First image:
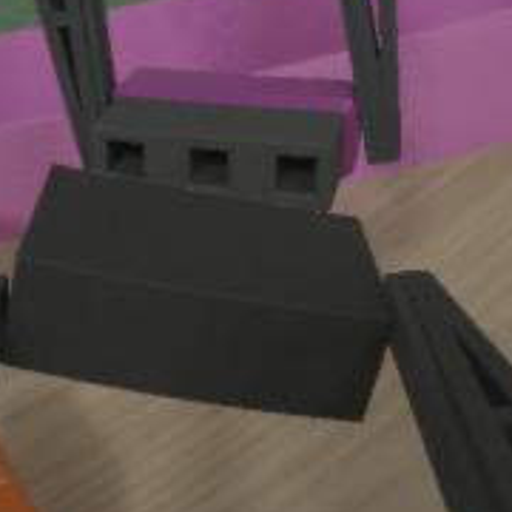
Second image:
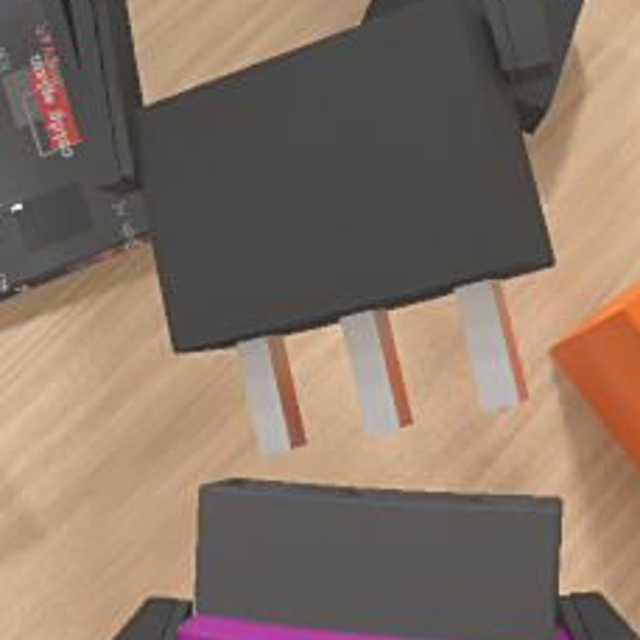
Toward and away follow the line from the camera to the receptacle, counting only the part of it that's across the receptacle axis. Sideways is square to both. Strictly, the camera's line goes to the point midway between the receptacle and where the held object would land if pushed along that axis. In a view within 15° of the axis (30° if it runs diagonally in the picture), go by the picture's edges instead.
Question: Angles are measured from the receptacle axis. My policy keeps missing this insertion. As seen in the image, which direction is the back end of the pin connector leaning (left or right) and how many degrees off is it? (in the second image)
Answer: Left, 15 degrees
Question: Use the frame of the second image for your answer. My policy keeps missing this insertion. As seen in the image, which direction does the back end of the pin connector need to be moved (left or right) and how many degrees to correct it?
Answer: Right, 15 degrees
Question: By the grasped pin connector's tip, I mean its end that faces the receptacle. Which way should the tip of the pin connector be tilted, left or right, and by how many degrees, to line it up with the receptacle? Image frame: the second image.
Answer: Left, 15 degrees
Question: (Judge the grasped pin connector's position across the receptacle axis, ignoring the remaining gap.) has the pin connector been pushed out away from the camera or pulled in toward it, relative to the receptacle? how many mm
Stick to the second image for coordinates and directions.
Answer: pushed out away from the camera, 2.0 mm
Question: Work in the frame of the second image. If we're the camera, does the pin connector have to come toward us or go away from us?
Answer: toward us
